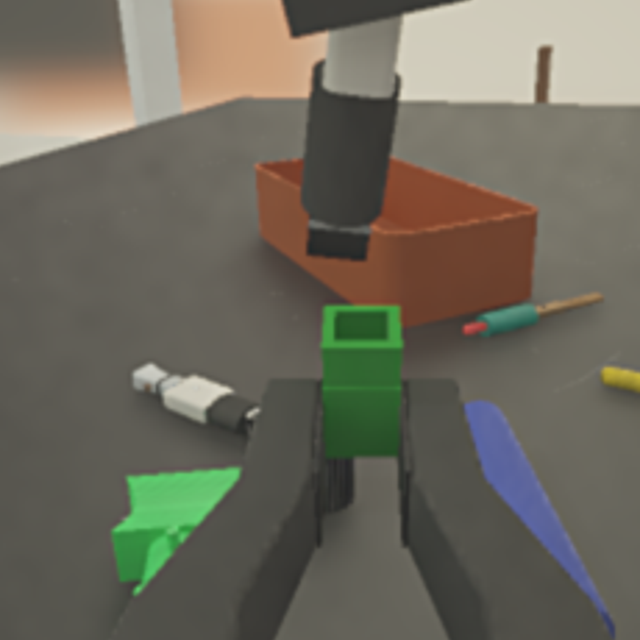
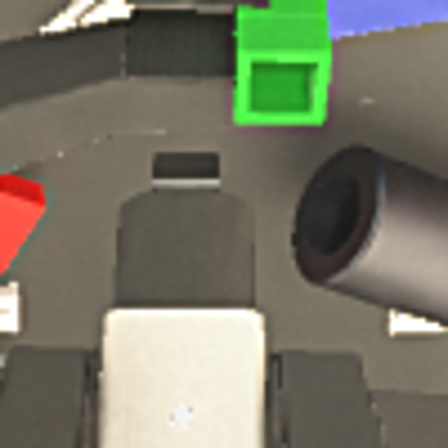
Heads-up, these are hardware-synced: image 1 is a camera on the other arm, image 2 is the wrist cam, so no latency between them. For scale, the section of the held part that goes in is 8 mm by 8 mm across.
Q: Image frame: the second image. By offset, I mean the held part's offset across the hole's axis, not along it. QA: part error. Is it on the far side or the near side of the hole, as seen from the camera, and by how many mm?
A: Near side, 4.3 mm
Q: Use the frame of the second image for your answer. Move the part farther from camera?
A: Yes
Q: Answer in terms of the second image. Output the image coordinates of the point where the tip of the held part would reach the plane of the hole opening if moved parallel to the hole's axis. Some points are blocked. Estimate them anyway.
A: (188, 66)
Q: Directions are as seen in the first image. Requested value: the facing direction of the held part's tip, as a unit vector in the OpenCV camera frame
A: [-0.13, 0.84, 0.52]
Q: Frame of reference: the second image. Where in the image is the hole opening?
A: (281, 88)
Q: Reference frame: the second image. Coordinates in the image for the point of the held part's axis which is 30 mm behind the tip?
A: (183, 381)
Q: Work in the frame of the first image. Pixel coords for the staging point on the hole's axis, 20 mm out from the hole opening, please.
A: (361, 214)
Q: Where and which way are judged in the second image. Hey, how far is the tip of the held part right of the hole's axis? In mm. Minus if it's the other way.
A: -12.8
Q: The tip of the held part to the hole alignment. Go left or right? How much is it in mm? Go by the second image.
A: Right, 12.8 mm
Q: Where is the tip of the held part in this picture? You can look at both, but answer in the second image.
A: (186, 172)
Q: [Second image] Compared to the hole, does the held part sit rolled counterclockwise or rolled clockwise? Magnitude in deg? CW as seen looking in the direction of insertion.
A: Counterclockwise, 1.0 degrees
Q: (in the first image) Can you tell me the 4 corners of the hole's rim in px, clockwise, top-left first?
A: (334, 310), (388, 310), (390, 341), (333, 341)
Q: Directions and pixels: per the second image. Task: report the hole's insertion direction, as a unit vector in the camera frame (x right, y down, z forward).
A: [0.01, -0.73, 0.68]
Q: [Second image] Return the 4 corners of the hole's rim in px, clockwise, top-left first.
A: (250, 61), (317, 62), (311, 113), (247, 112)
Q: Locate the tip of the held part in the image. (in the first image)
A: (336, 245)
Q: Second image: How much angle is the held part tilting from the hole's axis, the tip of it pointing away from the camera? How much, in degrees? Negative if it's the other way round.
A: -7.2
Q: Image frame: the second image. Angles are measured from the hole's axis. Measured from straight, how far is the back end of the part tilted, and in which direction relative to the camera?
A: 7.2°, away from the camera
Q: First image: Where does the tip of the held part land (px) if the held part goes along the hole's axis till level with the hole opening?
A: (338, 373)
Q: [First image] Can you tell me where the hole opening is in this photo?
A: (361, 325)
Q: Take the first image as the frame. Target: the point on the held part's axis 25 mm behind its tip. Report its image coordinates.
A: (359, 57)
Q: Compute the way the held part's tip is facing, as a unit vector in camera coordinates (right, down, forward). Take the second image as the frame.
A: [0.02, -0.81, 0.58]
